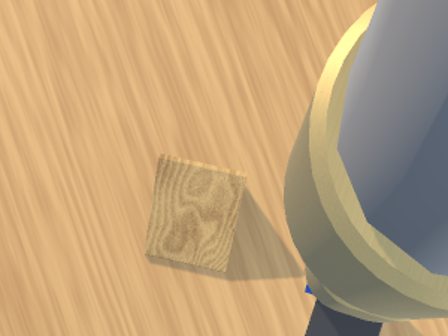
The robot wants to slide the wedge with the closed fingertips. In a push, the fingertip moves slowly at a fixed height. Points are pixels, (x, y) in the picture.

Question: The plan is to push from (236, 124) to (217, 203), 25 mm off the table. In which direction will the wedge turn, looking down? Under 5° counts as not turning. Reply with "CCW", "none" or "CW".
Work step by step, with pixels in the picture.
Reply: In the picture, it goes mostly down.
The center of mass is at (196, 204). Projected to the push's height, it's at (195, 199).
The push's line passes right of the center of mass.
Pushing down, right of the center of mass, turns it clockwise.
Answer: CW
